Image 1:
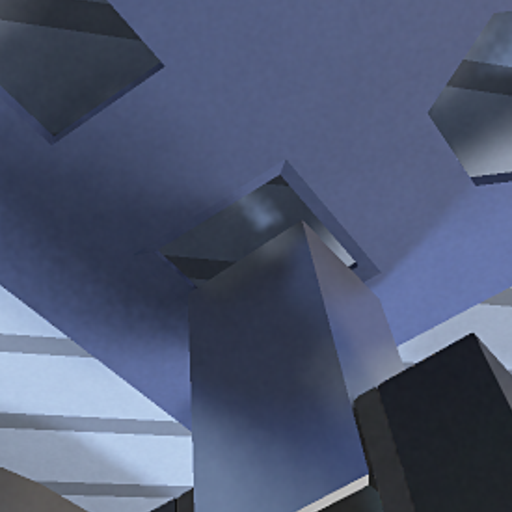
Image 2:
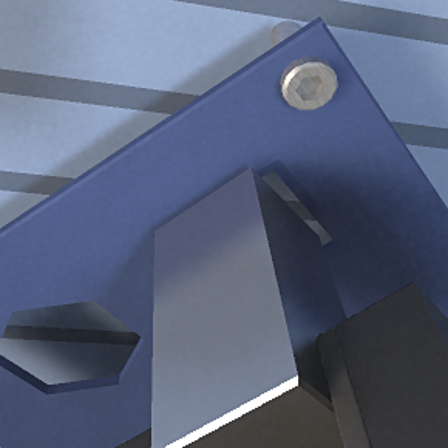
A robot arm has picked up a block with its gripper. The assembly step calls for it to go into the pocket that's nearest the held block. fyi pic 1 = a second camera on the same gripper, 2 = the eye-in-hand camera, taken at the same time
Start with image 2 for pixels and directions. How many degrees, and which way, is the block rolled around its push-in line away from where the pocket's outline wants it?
3° counterclockwise.

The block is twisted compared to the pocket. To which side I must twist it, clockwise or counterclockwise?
Clockwise

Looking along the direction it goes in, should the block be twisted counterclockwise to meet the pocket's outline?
No.

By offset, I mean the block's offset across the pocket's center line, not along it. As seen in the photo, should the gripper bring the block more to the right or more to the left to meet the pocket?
It should bring it more to the right.

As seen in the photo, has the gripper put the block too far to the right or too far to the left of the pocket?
It has put it too far to the left.

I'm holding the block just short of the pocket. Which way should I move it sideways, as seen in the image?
Right.

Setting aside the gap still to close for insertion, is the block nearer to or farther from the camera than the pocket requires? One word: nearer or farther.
nearer

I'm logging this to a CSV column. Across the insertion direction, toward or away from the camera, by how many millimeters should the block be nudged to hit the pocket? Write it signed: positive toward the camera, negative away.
-4.0

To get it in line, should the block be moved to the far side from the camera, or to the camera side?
To the far side from the camera, 4.0 mm.
